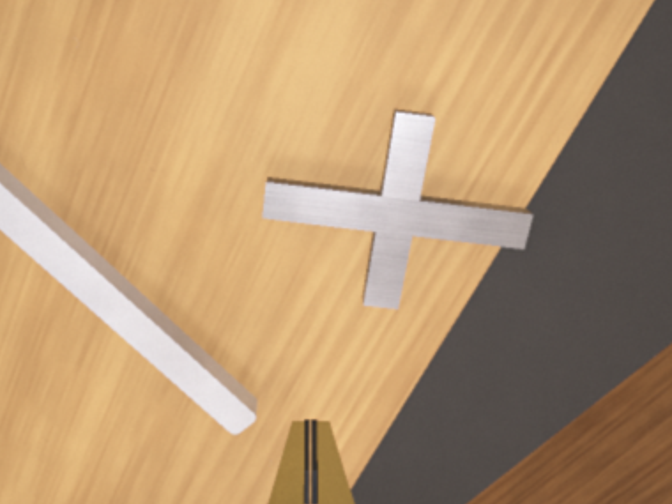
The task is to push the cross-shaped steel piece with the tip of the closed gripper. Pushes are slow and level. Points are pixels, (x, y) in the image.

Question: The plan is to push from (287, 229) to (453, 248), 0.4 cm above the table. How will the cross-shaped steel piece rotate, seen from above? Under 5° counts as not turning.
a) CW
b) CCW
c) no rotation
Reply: b
